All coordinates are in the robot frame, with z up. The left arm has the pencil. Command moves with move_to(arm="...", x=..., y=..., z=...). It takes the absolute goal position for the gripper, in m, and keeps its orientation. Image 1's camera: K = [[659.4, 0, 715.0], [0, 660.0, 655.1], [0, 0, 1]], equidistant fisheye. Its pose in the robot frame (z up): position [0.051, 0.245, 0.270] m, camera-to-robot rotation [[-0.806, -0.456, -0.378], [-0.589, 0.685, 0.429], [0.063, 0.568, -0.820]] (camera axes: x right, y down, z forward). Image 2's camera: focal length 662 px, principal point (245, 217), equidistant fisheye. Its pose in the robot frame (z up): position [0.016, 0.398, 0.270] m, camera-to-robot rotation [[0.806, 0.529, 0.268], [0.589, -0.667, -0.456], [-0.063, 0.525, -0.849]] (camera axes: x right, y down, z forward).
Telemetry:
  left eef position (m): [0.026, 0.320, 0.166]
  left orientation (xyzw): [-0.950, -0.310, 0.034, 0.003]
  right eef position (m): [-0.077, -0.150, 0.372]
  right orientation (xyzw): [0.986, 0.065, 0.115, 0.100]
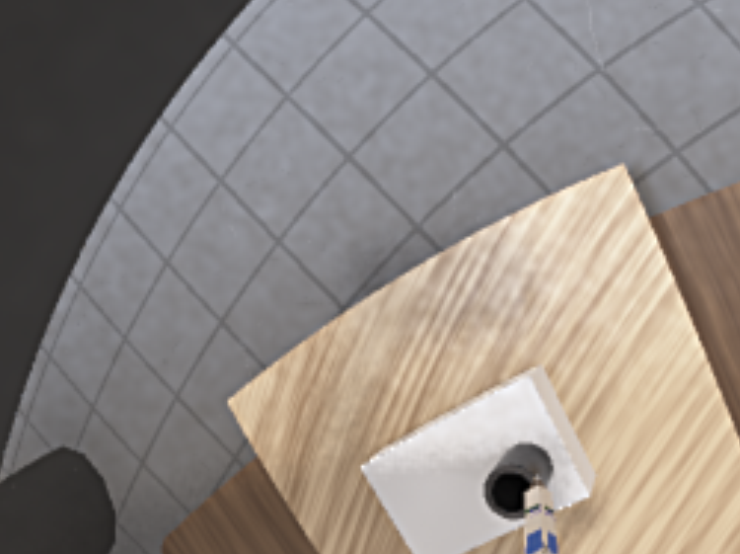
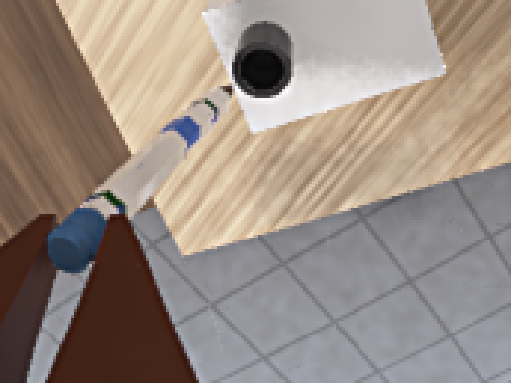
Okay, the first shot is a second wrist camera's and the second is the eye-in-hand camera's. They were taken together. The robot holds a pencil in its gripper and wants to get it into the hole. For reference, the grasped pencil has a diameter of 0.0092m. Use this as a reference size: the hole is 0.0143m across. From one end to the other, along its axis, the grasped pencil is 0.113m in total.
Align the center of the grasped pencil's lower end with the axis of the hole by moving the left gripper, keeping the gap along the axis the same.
move_to(arm="left", x=0.031, y=0.330, z=0.166)
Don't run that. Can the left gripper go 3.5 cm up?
move_to(arm="left", x=0.026, y=0.320, z=0.201)
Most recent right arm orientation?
[0.986, 0.065, 0.115, 0.100]
